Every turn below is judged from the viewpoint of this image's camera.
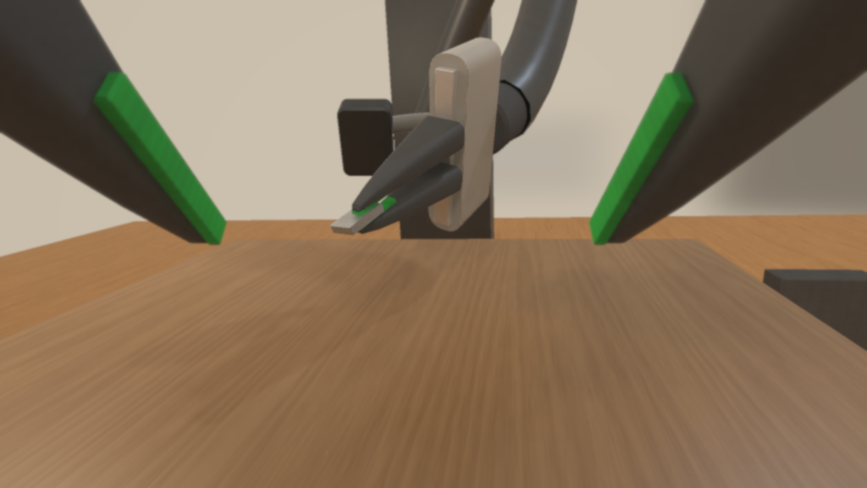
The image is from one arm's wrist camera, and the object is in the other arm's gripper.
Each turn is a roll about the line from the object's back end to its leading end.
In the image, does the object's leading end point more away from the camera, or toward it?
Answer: Toward

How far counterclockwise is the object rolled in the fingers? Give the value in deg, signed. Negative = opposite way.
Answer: 13
